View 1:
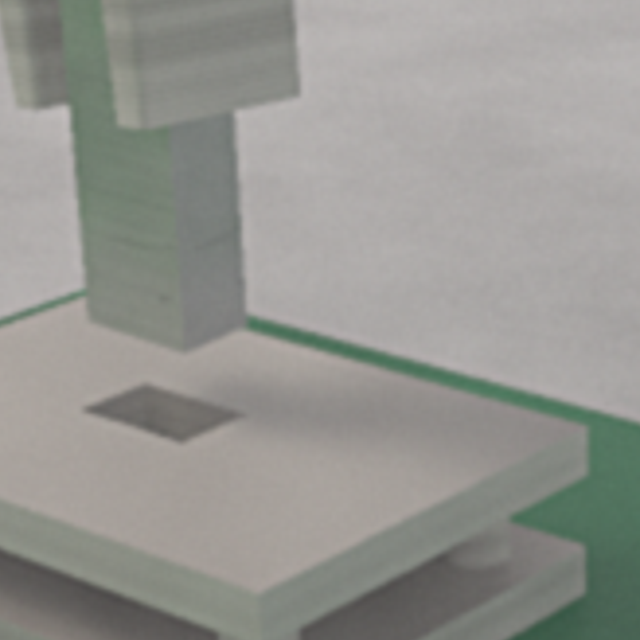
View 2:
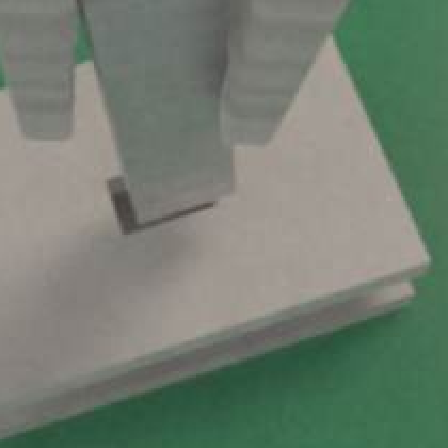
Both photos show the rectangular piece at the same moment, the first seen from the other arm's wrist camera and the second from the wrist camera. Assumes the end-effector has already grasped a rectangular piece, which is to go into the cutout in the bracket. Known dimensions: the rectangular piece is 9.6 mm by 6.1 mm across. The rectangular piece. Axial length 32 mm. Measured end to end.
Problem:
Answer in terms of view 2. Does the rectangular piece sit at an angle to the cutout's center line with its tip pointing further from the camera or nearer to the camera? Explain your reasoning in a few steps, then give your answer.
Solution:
Tip at (177, 181)
20 mm back along its center line: (156, 54)
If it were straight, that would be at (166, 63)
The difference has a component of 10.4 px further from the camera
At about 11.33 px/mm, that's 10.4 / 11.33 = 0.9 mm
Its top leans asin(0.9 / 20) = 3° that way, so its tip points nearer to the camera
=> nearer

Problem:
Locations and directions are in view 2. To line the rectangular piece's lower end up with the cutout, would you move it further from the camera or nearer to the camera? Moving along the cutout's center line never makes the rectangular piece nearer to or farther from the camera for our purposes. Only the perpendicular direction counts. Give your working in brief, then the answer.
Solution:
View 2: tip at (177, 181), cutout at (160, 192)
View 1: tip at (167, 323), cutout at (163, 412)
Let g be the gap along the axis, d the offset away from view 2's camera, and s the offset to the right in view 2
s ≈ 1.8 mm
In view 2 it looks 0.8 mm out along the axis: 0.44 g + 0.9 d - 0.02 s = 0.8
In view 1 it looks 6.1 mm out along the axis: 0.93 g - 0.2 d + 0.31 s = 6.1
Solving: g = 5.6 mm, d = -1.8 mm
=> further

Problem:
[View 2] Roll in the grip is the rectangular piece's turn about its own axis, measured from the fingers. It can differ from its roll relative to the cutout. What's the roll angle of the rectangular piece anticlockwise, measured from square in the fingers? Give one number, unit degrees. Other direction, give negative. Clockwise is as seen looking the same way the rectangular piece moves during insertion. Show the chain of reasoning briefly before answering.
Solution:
Across its tip, its midline runs from (129, 197) to (225, 166)
Square in the fingers, that would run from (127, 184) to (228, 178)
So it's rolled about 16° anticlockwise
=> 16

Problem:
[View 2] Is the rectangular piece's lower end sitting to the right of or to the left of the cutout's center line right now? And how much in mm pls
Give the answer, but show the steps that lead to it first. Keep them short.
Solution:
Tip at (177, 181), cutout at (160, 192)
Gap along the axis ≈ 5.6 mm
Pushed straight in, it lands at (180, 207)
Its miss has a component of 17.5 px to the right
Scale that way ≈ 10.0 px/mm
Offset = 17.5 / 10.0 = 1.8 mm
=> right, 1.8 mm

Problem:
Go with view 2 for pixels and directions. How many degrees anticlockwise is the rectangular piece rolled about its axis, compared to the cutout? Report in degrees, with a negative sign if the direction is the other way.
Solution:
-1
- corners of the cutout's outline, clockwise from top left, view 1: (79, 409), (145, 383), (247, 414), (182, 443)
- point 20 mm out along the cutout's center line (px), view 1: (148, 131)
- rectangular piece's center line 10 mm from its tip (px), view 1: (157, 187)
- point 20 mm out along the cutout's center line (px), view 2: (146, 85)
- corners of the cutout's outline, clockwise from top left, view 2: (104, 180), (197, 150), (218, 205), (123, 236)
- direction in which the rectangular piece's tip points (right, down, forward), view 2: [0.12, 0.33, 0.94]
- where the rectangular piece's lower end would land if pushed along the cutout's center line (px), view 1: (171, 398)

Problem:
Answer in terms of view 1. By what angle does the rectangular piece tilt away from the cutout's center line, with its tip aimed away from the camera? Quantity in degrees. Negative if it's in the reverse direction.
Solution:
3

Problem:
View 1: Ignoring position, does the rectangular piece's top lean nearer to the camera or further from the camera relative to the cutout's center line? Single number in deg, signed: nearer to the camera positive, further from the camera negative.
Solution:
3

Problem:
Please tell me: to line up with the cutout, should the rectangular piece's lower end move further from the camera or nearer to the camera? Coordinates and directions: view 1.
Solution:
nearer
